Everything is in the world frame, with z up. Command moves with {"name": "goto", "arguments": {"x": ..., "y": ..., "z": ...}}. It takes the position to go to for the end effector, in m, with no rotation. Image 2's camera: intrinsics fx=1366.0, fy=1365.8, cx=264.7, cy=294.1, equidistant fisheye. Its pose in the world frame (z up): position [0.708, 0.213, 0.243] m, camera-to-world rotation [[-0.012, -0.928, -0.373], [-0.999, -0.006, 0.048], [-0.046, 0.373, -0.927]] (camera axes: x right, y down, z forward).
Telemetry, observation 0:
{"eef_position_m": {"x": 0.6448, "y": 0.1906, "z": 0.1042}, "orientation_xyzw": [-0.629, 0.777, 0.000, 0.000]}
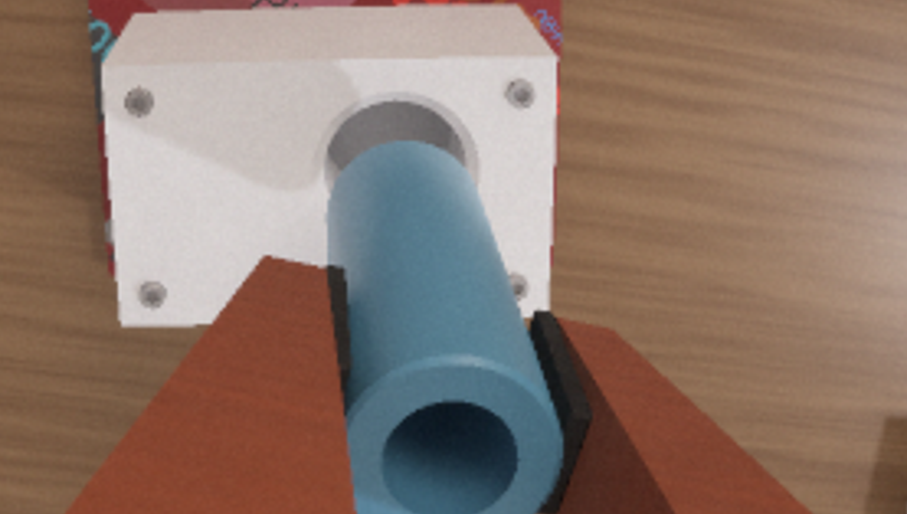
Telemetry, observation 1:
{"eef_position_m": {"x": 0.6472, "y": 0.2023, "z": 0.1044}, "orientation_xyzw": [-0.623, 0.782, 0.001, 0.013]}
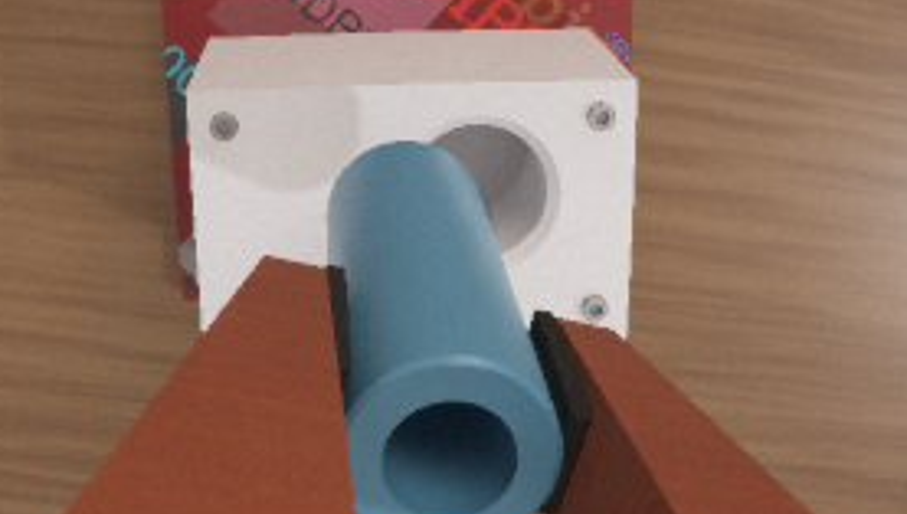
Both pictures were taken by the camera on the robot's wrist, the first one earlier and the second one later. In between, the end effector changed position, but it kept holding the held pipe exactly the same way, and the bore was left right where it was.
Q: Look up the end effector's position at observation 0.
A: {"x": 0.6448, "y": 0.1906, "z": 0.1042}

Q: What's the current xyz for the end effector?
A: {"x": 0.6472, "y": 0.2023, "z": 0.1044}
